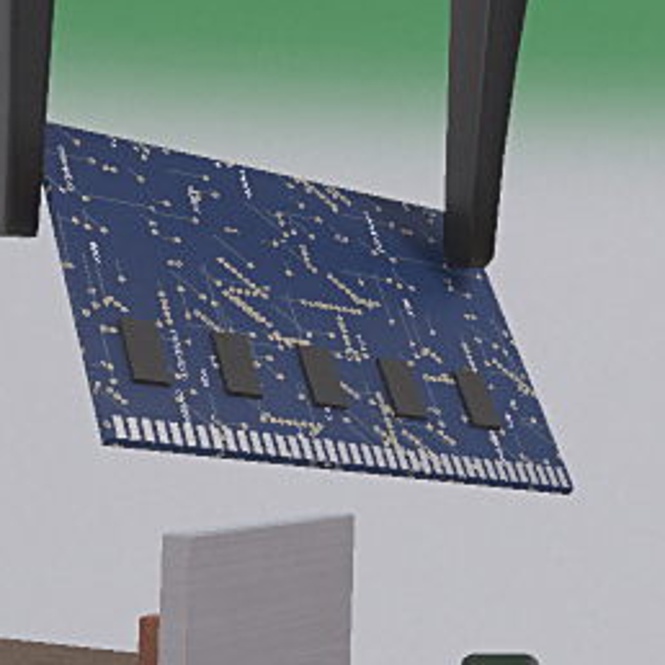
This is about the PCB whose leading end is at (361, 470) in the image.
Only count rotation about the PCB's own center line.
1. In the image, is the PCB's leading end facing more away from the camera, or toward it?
Toward
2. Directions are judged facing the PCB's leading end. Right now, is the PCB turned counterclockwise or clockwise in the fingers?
Clockwise
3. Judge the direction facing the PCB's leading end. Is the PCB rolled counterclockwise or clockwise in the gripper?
Clockwise
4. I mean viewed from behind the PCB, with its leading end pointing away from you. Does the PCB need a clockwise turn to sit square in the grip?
Yes
